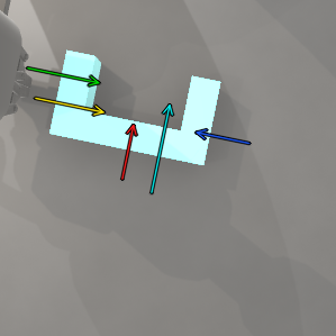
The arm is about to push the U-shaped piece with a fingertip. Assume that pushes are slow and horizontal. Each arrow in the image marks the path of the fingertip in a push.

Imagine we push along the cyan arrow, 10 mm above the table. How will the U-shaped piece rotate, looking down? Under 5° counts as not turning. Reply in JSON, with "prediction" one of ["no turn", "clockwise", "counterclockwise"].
{"prediction": "counterclockwise"}

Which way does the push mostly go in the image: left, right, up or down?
up

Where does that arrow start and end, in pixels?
From [151, 192] to [169, 105]
